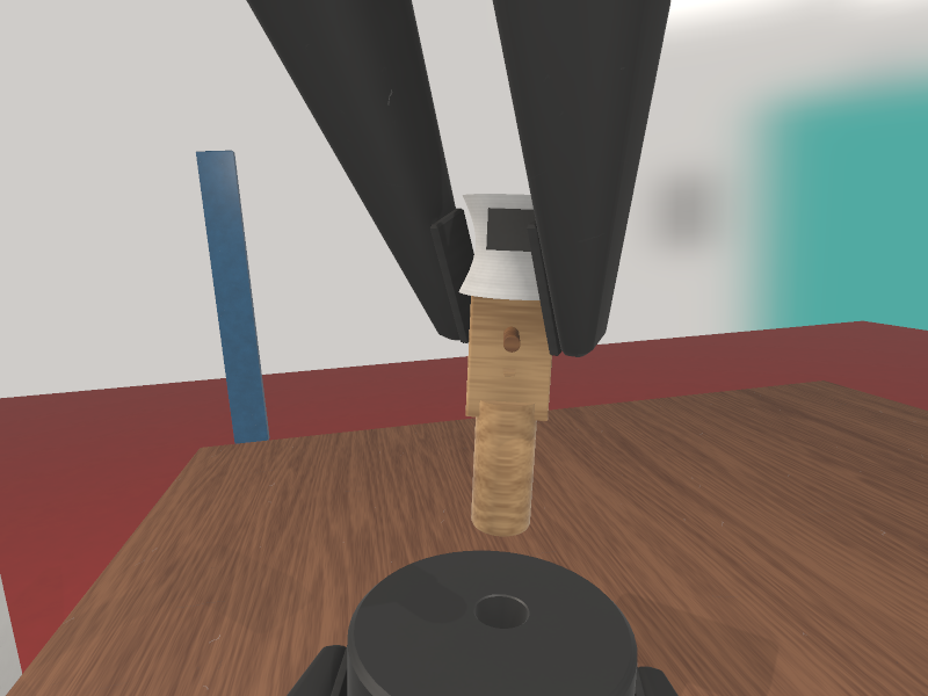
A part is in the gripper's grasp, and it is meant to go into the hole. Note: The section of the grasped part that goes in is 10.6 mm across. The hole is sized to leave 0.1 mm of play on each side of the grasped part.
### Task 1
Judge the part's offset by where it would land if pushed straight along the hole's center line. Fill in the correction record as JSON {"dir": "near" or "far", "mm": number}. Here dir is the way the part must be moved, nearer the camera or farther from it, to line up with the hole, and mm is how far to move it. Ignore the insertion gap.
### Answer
{"dir": "far", "mm": 9.9}

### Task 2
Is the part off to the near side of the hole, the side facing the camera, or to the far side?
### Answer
near

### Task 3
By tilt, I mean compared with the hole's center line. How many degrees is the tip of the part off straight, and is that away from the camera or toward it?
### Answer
2°, away from the camera

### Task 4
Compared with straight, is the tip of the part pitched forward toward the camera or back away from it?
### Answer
The tip is pitched back away from the camera.

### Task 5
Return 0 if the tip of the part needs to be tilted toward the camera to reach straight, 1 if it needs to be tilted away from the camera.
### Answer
0

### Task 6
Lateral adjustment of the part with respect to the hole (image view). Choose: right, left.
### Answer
Right

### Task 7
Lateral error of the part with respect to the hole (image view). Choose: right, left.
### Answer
Left
